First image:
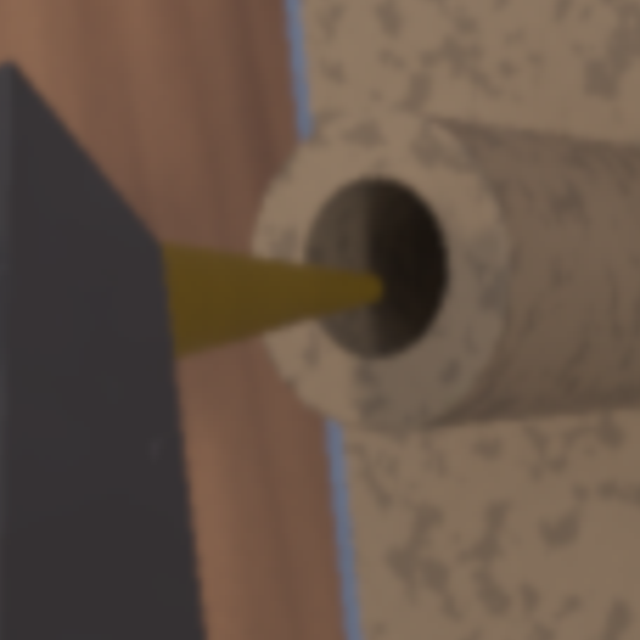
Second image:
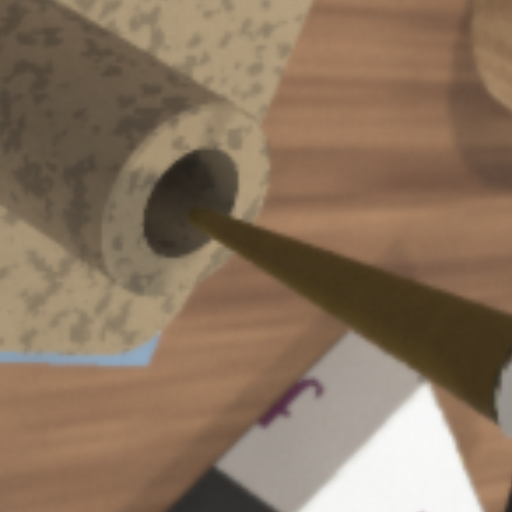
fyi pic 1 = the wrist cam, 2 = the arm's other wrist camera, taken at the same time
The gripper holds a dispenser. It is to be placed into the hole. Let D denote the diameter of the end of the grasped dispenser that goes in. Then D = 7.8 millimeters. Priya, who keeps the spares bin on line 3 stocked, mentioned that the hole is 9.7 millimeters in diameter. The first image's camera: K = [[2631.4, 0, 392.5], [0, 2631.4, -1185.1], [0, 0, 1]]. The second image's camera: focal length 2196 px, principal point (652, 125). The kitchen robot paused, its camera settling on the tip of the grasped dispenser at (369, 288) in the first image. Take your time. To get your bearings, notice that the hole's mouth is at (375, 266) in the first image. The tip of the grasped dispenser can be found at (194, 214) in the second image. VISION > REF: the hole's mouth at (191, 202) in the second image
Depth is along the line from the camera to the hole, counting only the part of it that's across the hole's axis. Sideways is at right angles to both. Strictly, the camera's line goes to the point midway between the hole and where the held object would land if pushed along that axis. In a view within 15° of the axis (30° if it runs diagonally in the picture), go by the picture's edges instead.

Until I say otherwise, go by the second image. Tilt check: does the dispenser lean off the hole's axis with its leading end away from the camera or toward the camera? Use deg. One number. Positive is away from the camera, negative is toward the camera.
+3
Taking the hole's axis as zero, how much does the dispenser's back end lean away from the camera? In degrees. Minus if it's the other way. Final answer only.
-3
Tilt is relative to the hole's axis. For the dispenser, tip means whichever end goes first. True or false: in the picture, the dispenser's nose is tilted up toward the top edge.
False
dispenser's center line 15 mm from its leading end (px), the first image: (234, 297)
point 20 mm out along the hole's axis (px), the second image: (367, 313)
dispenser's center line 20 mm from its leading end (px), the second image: (378, 304)
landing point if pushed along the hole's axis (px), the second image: (179, 204)
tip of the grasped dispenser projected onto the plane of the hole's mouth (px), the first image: (382, 288)
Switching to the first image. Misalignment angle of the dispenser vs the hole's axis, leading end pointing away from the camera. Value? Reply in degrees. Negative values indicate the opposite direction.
-5
